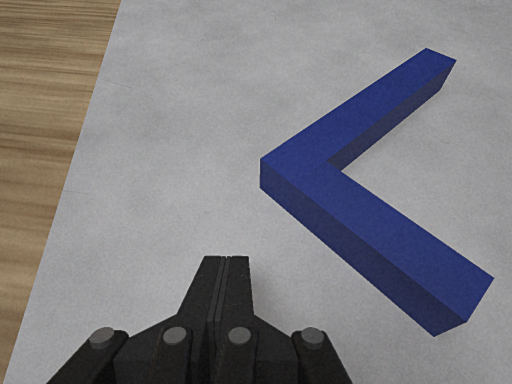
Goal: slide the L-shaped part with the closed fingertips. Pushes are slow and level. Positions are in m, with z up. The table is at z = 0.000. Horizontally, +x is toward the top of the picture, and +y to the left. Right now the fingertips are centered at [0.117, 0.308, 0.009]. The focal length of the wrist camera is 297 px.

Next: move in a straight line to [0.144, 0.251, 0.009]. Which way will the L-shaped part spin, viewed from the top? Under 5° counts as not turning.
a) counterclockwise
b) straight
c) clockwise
a
